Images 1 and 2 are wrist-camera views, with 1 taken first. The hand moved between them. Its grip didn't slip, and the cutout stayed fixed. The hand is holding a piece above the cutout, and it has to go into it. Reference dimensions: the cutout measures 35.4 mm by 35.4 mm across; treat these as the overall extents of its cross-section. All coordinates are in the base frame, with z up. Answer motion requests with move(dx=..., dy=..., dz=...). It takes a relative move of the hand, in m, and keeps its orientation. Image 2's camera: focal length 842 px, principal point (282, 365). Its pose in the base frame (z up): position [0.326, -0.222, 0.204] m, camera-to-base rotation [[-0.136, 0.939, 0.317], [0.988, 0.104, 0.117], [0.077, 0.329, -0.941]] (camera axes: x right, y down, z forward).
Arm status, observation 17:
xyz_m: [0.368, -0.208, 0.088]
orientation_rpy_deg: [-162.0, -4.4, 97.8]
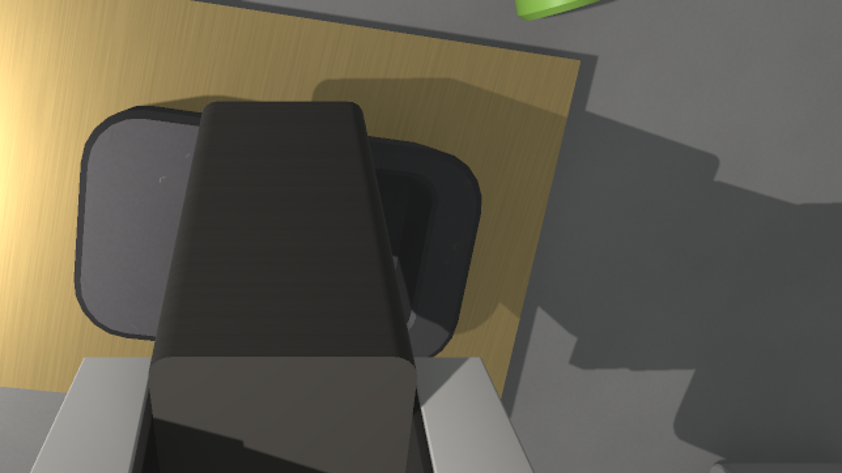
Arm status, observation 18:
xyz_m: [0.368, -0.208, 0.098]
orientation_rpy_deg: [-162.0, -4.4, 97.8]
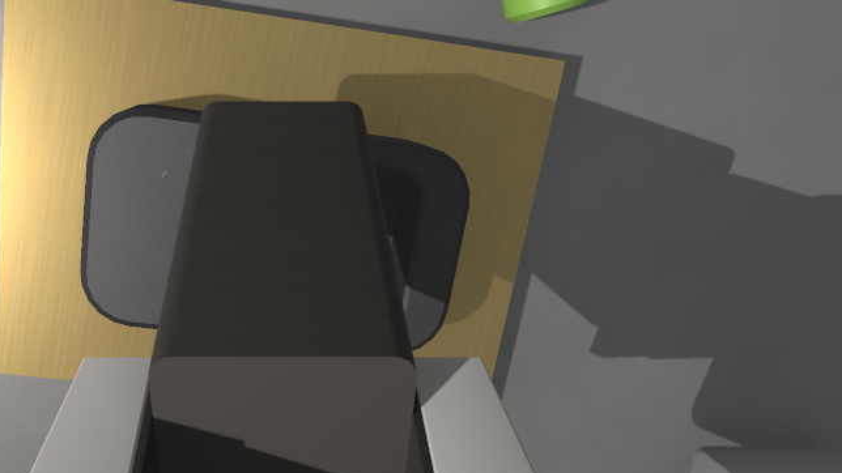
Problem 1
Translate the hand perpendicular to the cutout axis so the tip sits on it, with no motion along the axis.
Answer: move(dx=0.015, dy=0.016, dz=0.000)
